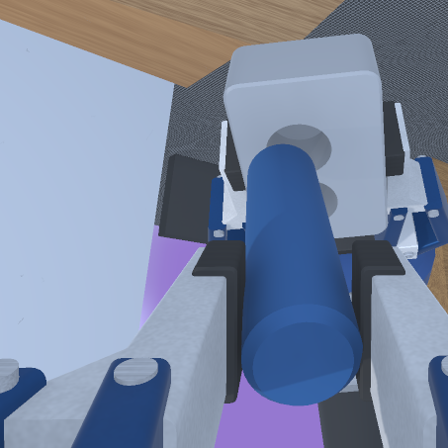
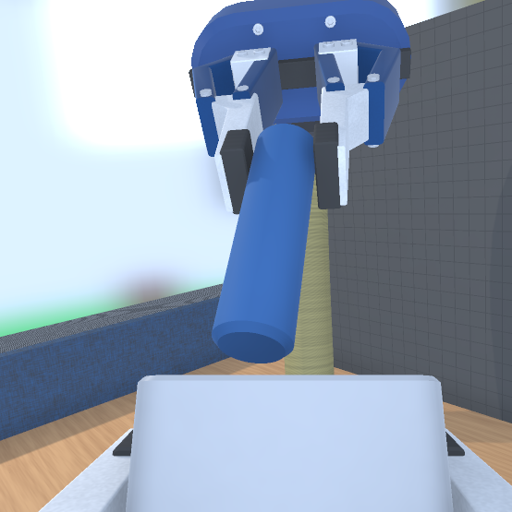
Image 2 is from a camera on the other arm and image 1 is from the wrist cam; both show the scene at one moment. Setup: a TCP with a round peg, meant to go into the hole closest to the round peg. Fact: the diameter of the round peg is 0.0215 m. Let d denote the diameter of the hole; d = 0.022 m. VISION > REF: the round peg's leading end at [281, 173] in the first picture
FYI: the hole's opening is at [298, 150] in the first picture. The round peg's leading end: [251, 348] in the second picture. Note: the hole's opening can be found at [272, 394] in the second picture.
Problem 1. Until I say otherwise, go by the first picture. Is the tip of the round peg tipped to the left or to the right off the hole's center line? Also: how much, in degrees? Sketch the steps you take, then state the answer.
Tip at [281, 173]
50 mm back along its center line: [292, 266]
If it were straight, that would be at [275, 318]
The difference has a component of 15.7 px to the right
At about 4.33 px/mm, that's 15.7 / 4.33 = 3.6 mm
Its back end leans asin(3.6 / 50) = 4° that way, so its tip points to the left
Answer: Left, 4°
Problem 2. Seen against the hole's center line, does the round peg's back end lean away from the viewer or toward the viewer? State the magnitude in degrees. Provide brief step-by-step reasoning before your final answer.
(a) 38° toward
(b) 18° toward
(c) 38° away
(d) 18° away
Tip at [281, 173]
50 mm back along its center line: [292, 266]
If it were straight, that would be at [275, 318]
The difference has a component of 41.7 px toward the viewer
At about 2.67 px/mm, that's 41.7 / 2.67 = 15.6 mm
Its back end leans asin(15.6 / 50) = 18° that way, so its tip points away from the viewer
Answer: b
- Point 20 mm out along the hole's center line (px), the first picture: [298, 193]
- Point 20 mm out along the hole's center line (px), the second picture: [273, 314]
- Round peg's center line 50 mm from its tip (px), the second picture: [276, 205]
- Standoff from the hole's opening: 11.3 mm
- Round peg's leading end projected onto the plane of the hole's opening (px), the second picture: [250, 394]
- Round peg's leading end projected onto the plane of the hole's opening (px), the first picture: [282, 150]
